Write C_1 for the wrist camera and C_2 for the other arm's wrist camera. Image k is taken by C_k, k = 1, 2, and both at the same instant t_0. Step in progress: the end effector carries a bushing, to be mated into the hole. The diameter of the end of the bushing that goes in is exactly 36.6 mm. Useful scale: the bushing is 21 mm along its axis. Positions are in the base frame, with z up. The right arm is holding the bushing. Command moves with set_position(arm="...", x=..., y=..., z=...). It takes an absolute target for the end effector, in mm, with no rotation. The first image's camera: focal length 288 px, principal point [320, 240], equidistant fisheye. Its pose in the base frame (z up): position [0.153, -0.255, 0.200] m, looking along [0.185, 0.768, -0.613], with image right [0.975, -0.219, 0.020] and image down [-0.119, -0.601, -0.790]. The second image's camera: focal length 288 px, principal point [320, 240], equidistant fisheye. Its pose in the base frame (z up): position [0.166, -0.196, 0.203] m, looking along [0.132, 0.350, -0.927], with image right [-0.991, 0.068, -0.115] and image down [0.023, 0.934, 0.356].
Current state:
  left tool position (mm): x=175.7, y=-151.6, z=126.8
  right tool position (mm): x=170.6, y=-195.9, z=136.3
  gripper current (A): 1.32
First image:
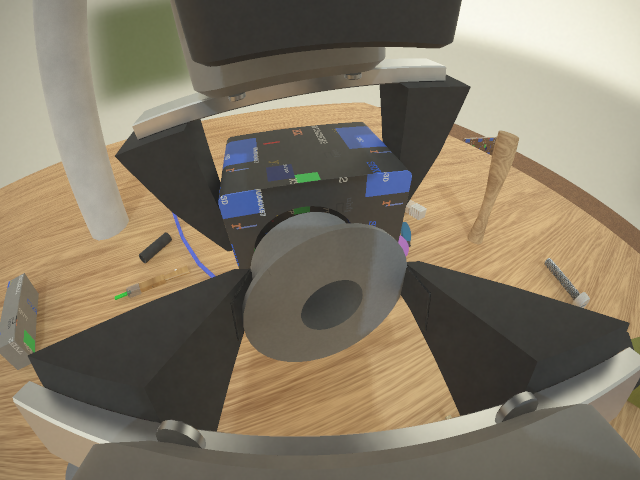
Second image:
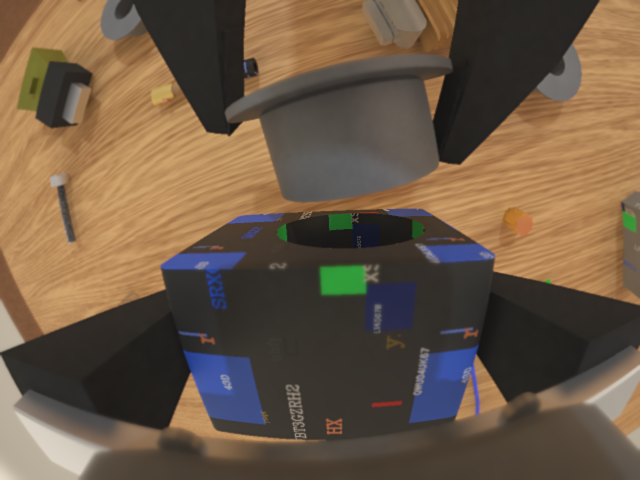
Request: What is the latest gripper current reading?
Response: 1.32 A
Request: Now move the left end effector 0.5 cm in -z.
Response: set_position(arm="left", x=175.7, y=-151.6, z=121.8)
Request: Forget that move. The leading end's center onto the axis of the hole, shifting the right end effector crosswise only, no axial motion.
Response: set_position(arm="right", x=173.2, y=-195.2, z=128.9)
